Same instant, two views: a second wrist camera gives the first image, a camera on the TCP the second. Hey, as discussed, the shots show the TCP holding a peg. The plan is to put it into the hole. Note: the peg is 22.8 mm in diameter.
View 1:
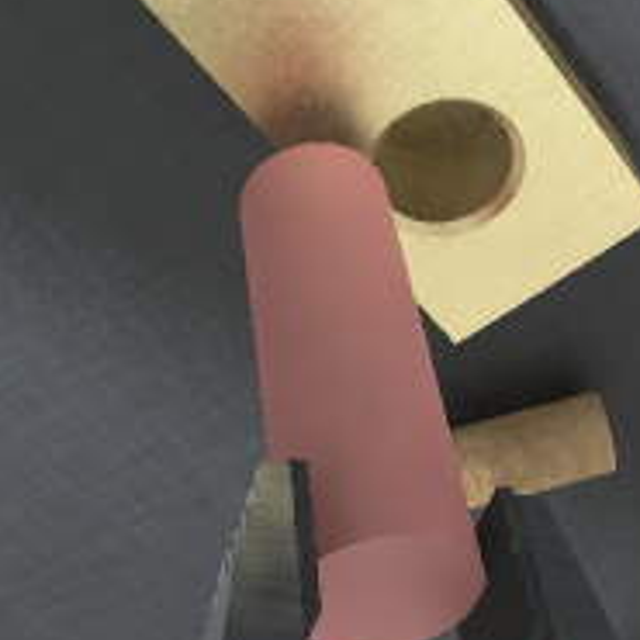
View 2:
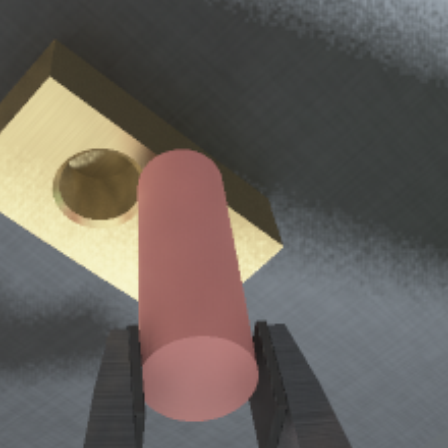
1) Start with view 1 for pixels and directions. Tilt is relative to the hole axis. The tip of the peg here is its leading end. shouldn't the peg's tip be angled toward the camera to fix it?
no

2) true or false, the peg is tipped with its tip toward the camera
true

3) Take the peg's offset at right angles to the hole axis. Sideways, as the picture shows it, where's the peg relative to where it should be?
Too far left

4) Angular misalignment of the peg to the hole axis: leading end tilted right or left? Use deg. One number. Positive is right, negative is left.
-1
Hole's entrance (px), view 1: (445, 170)
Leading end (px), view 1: (313, 203)
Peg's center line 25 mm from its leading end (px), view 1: (333, 310)
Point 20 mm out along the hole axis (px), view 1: (469, 242)
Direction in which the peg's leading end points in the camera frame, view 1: [-0.04, -0.50, 0.87]
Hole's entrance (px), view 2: (100, 189)
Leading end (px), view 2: (180, 187)
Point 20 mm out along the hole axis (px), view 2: (100, 231)
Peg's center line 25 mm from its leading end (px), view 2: (185, 238)
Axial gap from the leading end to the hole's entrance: 7.3 mm
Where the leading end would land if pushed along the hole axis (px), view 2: (178, 172)
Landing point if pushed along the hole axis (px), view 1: (309, 177)

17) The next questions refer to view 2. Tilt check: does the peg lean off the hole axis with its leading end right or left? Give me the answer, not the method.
Right

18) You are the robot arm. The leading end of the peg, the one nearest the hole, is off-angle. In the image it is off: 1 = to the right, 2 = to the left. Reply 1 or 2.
1
